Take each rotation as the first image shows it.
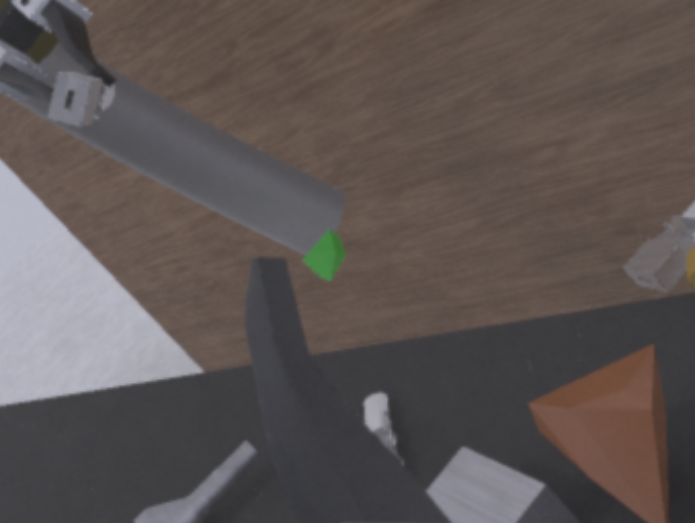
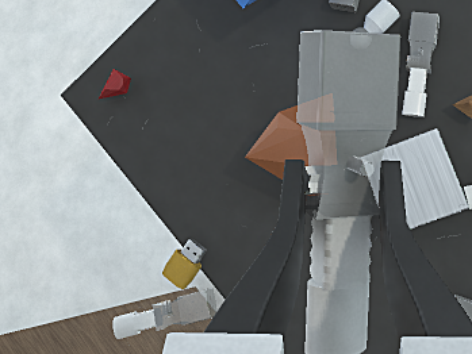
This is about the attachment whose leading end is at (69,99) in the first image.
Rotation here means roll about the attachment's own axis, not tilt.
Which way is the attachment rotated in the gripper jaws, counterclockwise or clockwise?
Counterclockwise
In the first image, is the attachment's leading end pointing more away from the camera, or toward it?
Toward
